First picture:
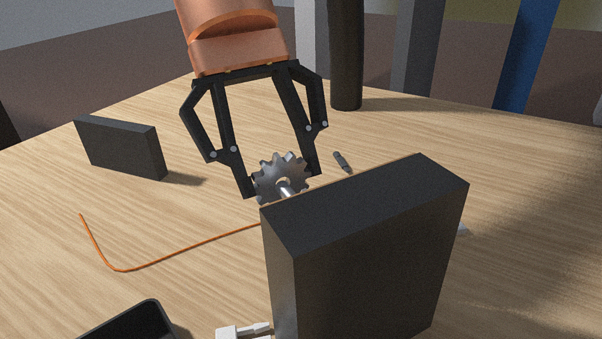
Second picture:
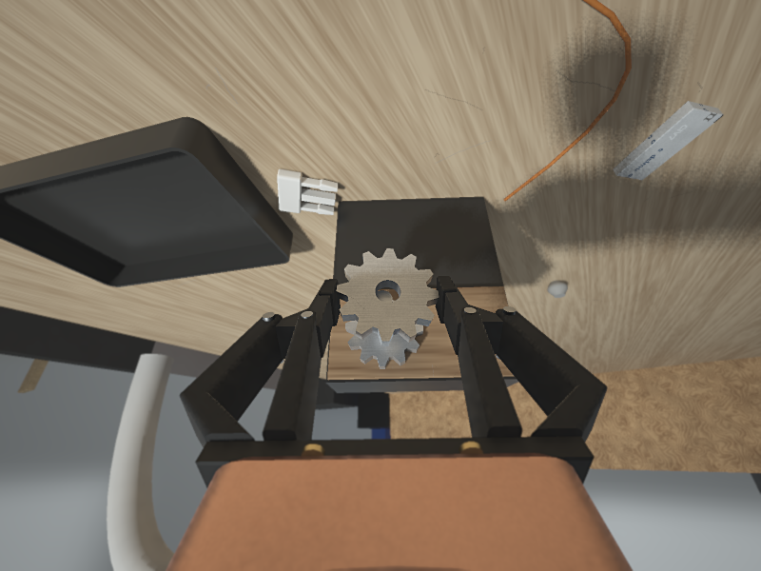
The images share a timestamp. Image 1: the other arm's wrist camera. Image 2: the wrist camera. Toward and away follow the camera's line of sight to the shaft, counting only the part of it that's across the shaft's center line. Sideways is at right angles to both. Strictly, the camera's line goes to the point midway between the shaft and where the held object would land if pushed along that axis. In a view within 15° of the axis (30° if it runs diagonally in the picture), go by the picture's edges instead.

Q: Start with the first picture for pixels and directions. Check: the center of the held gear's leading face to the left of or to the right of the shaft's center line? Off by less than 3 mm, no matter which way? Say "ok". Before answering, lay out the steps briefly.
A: Leading end at [282, 183], shaft at [281, 186]
Gap along the axis ≈ 1.7 mm
Pushed straight on, it lands at [283, 184]
Its miss has a component of 2.9 px to the right
Scale that way ≈ 1.28 px/mm
Offset = 2.9 / 1.28 = 2.3 mm
=> ok

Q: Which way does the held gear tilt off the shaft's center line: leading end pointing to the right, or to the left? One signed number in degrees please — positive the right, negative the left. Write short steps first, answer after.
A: Leading end at [282, 183]
10 mm back along its center line: [278, 177]
If it were straight, that would be at [277, 177]
The difference has a component of 0.7 px to the right
At about 1.24 px/mm, that's 0.7 / 1.24 = 0.6 mm
Its back end leans asin(0.6 / 10) = 3° that way, so its leading end points to the left
=> -3
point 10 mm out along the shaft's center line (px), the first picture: [275, 179]
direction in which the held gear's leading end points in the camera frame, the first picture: [0.41, 0.50, -0.76]
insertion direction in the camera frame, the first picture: [0.47, 0.48, -0.74]
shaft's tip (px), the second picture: [382, 299]
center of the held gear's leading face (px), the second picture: [387, 298]
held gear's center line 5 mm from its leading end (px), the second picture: [387, 294]
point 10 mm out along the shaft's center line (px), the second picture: [381, 290]
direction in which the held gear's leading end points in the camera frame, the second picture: [-0.03, 0.46, 0.89]
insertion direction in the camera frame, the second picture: [0.03, 0.46, 0.89]
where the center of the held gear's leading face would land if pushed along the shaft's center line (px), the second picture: [387, 299]

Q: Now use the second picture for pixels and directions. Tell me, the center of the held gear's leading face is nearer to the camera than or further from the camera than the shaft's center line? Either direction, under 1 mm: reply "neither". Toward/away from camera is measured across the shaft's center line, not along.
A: neither
